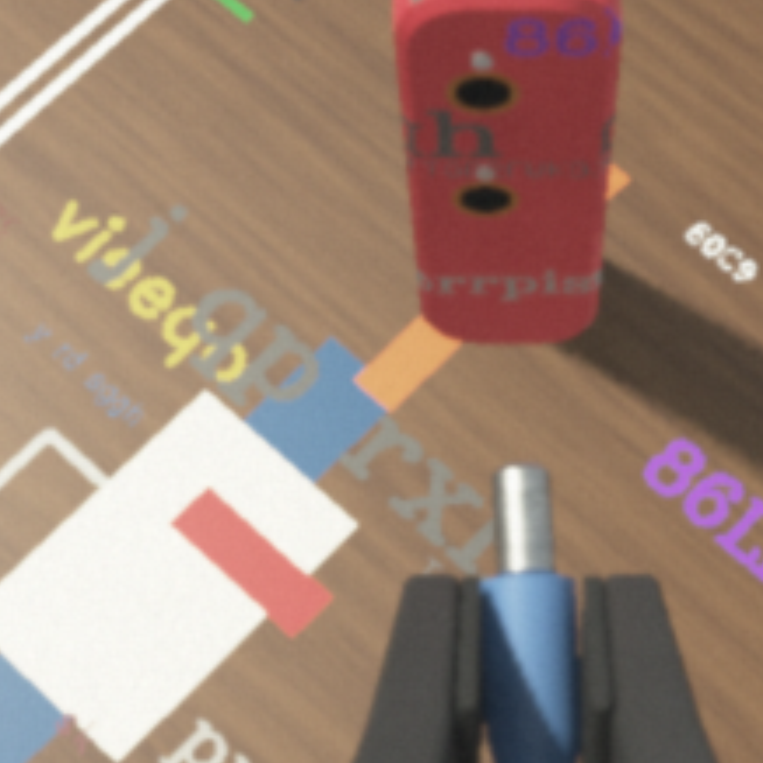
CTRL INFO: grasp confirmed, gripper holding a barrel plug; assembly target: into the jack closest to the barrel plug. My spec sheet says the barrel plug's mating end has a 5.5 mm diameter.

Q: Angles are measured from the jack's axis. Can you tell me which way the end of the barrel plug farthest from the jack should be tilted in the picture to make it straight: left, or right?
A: Left

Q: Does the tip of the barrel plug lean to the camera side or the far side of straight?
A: It leans to the camera side, by 7.7°.

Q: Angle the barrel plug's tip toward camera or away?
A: away

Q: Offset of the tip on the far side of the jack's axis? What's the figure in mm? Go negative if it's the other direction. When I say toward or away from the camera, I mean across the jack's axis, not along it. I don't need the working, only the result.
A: -2

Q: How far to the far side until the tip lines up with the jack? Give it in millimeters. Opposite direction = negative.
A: 2
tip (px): (520, 467)
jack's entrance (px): (483, 93)
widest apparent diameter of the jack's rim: 57 px
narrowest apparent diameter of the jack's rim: 33 px
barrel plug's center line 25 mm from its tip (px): (534, 736)
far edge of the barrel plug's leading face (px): (519, 472)
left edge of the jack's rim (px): (454, 92)
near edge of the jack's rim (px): (482, 76)
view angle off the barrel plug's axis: 75.2°
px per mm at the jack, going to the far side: 5.8

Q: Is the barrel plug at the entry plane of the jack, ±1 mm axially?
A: no
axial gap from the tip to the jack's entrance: 41 mm
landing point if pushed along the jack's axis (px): (519, 80)
